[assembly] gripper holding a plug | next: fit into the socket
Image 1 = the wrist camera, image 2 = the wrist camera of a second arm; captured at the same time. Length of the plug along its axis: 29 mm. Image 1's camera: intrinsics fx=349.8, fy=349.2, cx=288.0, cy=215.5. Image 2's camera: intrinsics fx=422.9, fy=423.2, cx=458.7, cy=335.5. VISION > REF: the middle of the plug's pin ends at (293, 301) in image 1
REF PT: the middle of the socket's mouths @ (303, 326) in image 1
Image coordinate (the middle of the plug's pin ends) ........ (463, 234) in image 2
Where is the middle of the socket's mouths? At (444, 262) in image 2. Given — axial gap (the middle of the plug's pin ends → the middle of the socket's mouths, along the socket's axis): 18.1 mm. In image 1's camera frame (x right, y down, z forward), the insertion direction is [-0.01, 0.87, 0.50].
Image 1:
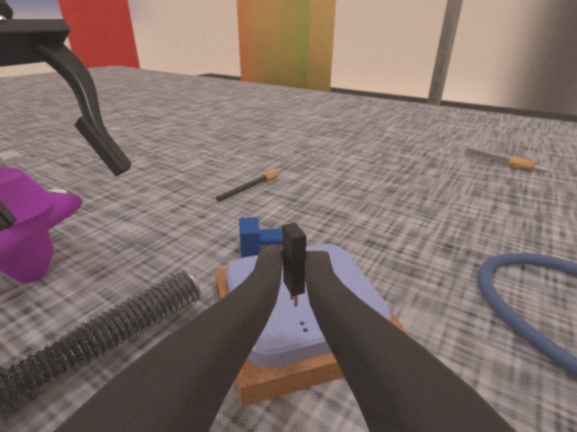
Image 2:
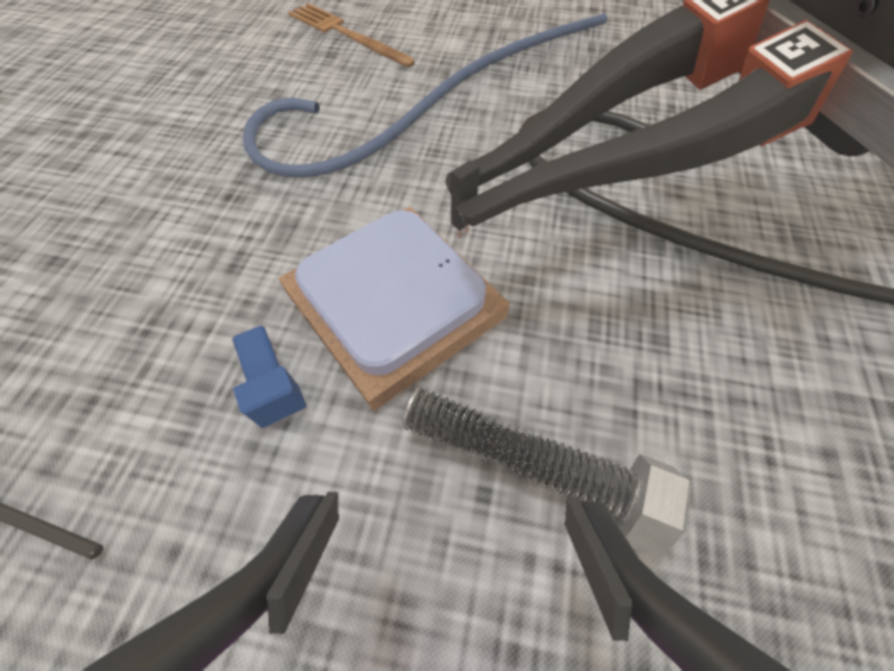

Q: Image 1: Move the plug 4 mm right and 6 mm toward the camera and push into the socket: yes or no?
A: No. That move goes the wrong way. Twist the plug 4° clockwise, as seen from its upper end. Move the plug 4 mm right and 6 mm away from the camera. Then guide it straight in.
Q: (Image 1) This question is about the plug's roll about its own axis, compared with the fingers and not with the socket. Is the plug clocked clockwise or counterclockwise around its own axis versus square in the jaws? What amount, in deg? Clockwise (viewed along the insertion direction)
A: 23° counterclockwise
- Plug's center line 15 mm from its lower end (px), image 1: (293, 266)
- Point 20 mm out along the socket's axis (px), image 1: (305, 285)
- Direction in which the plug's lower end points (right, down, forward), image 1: [0.00, 0.87, 0.49]
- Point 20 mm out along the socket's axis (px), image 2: (443, 227)
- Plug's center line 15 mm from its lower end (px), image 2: (464, 203)
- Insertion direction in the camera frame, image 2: [-0.01, 0.50, 0.87]
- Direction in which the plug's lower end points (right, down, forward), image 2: [-0.02, 0.48, 0.88]
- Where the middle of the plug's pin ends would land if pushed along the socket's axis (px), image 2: (462, 266)
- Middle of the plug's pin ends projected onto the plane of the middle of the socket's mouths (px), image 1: (292, 339)
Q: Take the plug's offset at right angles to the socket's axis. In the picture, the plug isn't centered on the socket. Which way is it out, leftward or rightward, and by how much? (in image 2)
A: Rightward, 7 mm
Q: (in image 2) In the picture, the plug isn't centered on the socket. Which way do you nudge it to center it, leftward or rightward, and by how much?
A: Leftward, 7 mm
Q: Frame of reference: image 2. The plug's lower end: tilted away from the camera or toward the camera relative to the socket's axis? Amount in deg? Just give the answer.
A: 1° away
